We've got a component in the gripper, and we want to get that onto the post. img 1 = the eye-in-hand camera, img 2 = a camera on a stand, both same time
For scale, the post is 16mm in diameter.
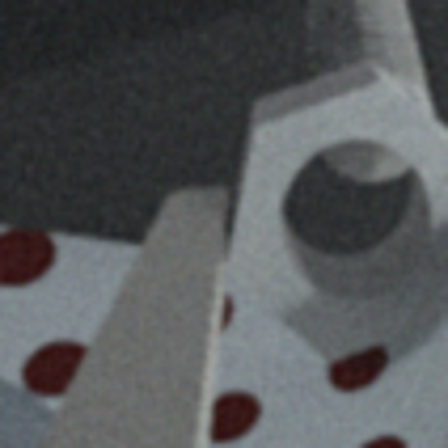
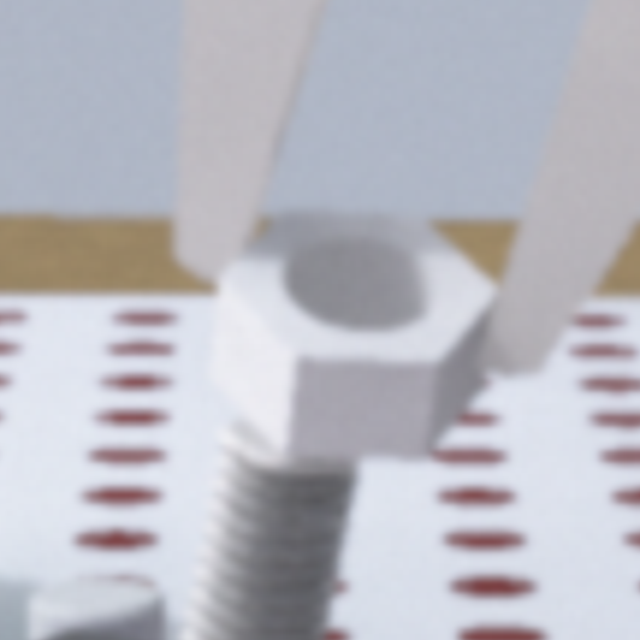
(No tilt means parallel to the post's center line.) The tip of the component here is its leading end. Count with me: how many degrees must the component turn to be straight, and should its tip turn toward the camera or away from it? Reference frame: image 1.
21.3 degrees, toward the camera.
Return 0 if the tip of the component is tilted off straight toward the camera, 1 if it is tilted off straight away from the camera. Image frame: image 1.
1
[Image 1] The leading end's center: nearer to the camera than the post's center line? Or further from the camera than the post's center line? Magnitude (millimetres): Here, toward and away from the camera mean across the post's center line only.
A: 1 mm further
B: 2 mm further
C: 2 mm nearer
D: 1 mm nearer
B
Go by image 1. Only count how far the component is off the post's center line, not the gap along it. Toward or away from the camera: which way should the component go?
Toward the camera
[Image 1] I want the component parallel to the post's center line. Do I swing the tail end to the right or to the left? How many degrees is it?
3.9° left
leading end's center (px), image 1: (344, 182)
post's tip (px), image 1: (374, 130)
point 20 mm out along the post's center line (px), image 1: (392, 242)
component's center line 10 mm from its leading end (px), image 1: (353, 208)
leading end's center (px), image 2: (348, 385)
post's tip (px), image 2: (294, 439)
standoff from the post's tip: 7 mm
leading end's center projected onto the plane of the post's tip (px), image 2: (336, 443)
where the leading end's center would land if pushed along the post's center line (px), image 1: (341, 148)
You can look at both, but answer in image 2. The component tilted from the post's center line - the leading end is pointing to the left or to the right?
right
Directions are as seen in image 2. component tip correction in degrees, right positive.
-4.0
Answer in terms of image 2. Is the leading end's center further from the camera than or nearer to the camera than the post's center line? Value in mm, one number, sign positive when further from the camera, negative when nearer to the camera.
+2
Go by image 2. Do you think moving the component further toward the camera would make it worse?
No
